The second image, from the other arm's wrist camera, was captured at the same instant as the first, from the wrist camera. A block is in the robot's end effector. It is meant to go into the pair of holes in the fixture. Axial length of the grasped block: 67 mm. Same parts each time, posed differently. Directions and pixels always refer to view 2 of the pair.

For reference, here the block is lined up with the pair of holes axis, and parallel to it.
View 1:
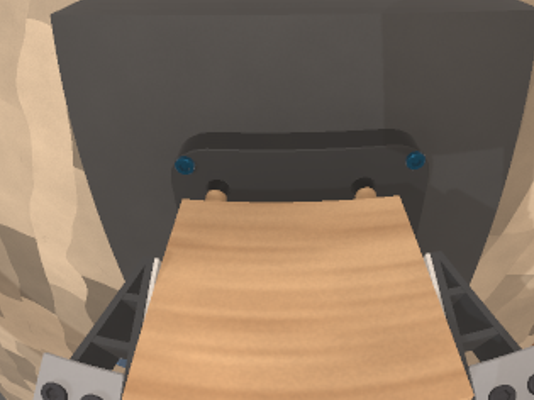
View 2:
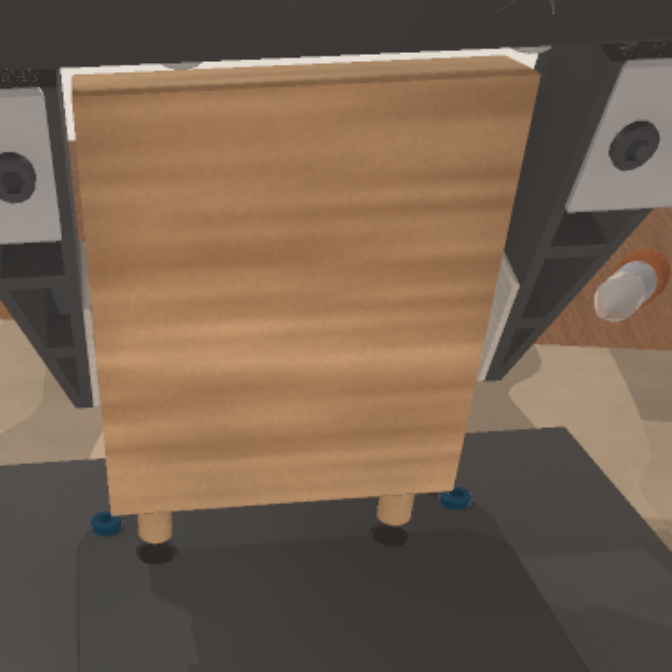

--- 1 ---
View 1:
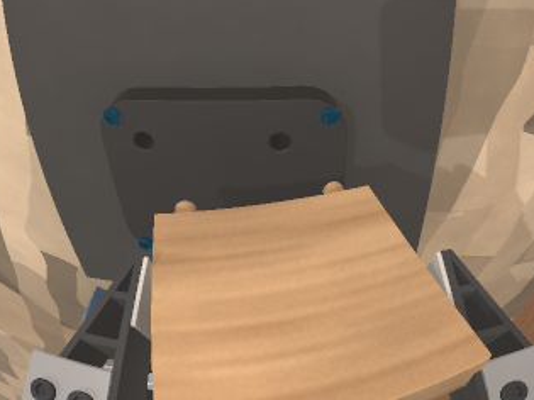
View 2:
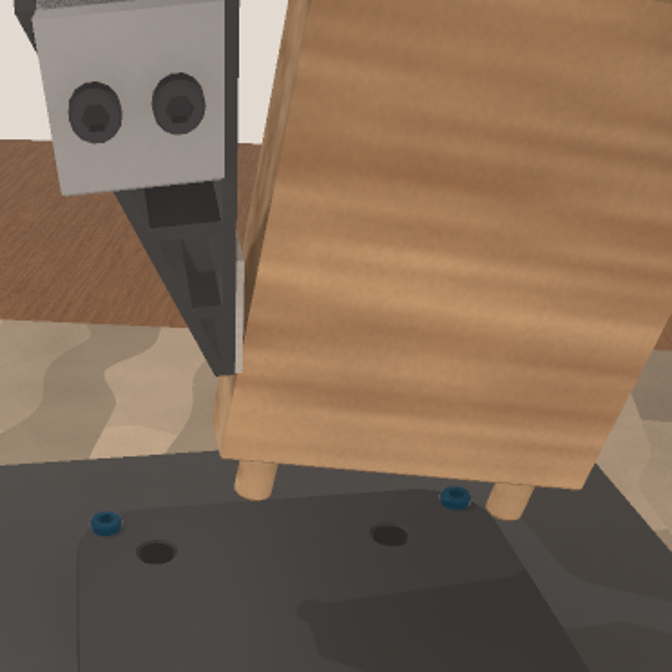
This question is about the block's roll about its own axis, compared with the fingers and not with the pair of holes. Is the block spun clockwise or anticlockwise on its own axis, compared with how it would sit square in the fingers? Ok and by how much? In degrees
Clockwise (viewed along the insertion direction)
0°
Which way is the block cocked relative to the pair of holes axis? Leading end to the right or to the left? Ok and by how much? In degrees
10° left
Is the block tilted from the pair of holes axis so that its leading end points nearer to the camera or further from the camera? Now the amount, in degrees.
3° nearer
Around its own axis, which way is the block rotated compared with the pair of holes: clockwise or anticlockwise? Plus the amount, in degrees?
0°

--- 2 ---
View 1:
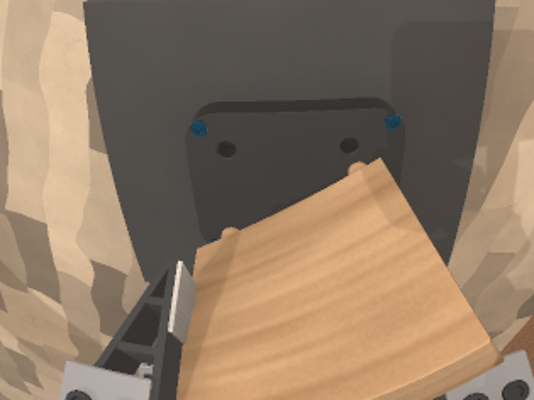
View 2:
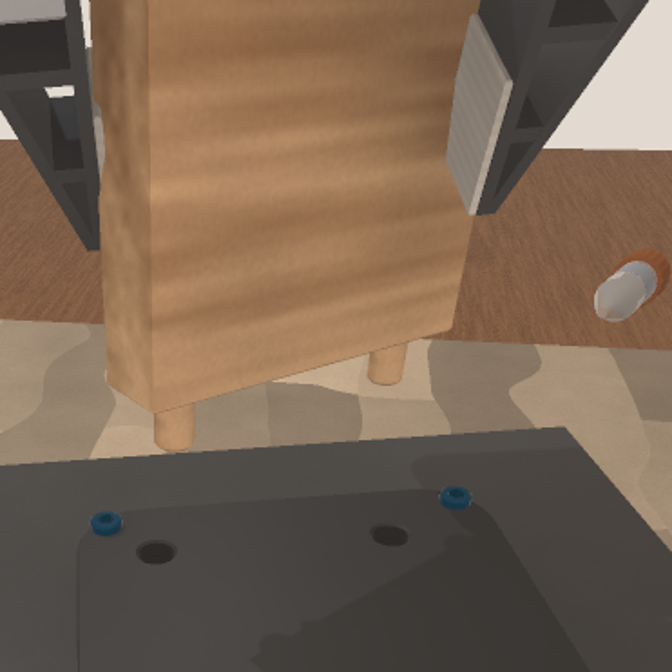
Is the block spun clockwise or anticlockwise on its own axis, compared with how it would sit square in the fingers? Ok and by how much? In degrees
30° anticlockwise
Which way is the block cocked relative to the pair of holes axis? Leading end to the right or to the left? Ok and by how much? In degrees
2° left
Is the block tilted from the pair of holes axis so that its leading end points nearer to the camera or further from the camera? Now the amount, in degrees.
3° nearer
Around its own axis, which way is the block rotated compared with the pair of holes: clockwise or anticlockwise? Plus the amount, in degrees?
29° anticlockwise
